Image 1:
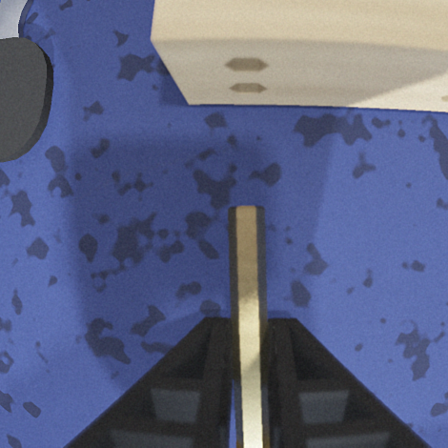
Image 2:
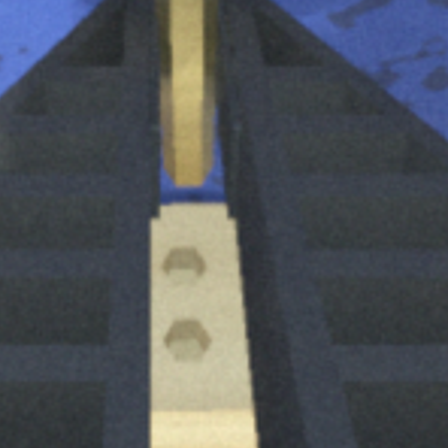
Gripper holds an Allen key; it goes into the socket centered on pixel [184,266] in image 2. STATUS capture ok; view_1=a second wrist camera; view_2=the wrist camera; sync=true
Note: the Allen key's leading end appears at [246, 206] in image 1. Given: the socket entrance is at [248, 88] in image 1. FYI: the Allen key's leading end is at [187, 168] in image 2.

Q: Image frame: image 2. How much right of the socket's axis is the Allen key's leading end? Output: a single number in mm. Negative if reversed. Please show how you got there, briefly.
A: Leading end at [187, 168], socket at [184, 266]
Gap along the axis ≈ 17.0 mm
Pushed straight in, it lands at [183, 236]
Its miss has a component of 2.4 px left
Scale that way ≈ 8.02 px/mm
Offset = 2.4 / 8.02 = 0.3 mm
Answer: -0.3
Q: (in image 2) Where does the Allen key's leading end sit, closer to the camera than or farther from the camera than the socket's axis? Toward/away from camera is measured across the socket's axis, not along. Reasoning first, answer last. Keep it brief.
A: Image 2: leading end at [187, 168], socket at [184, 266]
Image 1: leading end at [246, 206], socket at [248, 88]
Let g be the gap along the axis, d the offset away from image 2's camera, and s the offset to the right in image 2
s ≈ -0.3 mm
In image 2 it looks 10.5 mm out along the axis: 0.41 g + 0.91 d = 10.5
In image 1 it looks 17.4 mm out along the axis: 0.95 g + 0.32 d - 0.02 s = 17.4
Solving: g = 17.0 mm, d = 3.9 mm
Answer: Farther
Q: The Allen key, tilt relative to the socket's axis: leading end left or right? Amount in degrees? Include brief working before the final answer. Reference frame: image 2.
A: Leading end at [187, 168]
20 mm back along its center line: [186, 65]
If it were straight, that would be at [194, 65]
The difference has a component of 7.4 px left
At about 10.34 px/mm, that's 7.4 / 10.34 = 0.7 mm
Its rear end leans asin(0.7 / 20) = 2° that way, so its leading end points right
Answer: 2 degrees right
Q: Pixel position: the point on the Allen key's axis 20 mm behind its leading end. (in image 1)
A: [249, 336]
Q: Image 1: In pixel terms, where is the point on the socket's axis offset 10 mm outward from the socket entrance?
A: [246, 155]
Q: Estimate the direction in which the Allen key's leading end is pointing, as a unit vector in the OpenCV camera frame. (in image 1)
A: [-0.02, -0.99, 0.11]
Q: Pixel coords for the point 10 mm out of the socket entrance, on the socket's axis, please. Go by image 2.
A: [186, 229]
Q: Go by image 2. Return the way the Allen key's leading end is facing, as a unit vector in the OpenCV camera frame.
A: [0.04, 0.64, 0.76]
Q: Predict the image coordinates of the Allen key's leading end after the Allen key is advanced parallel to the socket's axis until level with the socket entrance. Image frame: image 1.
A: [248, 96]
